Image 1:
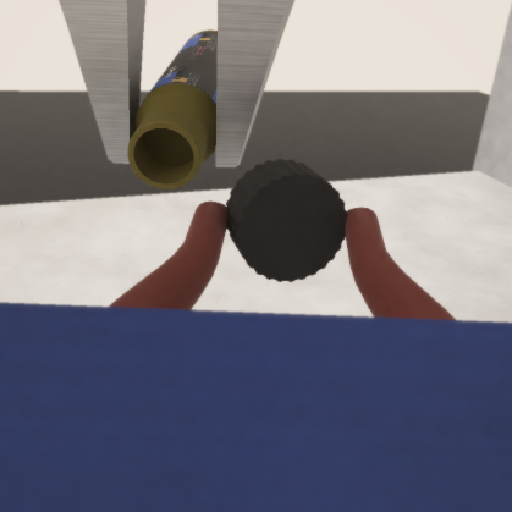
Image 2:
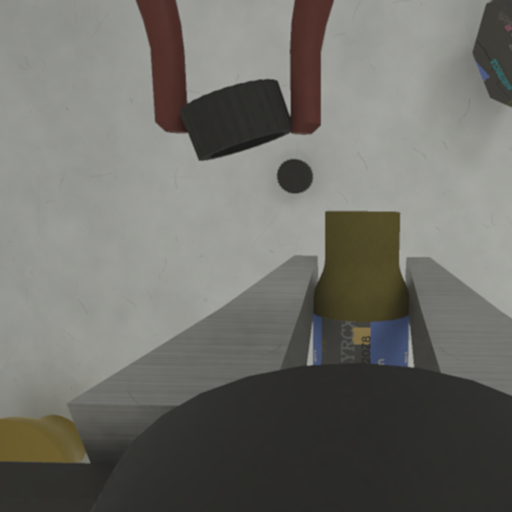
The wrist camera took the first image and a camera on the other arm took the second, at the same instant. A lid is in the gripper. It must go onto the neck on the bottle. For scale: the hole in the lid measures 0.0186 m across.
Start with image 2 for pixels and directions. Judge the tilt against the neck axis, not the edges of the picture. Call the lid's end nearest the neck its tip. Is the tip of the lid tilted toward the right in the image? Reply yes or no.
yes
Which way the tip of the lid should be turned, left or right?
It should be turned to the left.
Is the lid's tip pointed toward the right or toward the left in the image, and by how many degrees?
Toward the right, 19°
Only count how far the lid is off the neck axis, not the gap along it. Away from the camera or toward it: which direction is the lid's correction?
Toward the camera.
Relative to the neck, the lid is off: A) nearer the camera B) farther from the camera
B
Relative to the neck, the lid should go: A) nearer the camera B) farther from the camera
A
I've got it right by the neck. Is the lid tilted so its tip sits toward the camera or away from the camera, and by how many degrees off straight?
Tip away from the camera, 4°
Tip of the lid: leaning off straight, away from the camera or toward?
Away
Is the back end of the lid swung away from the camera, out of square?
No
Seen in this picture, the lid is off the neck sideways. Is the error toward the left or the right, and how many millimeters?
Toward the left, 26.7 mm
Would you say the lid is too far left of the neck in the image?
Yes
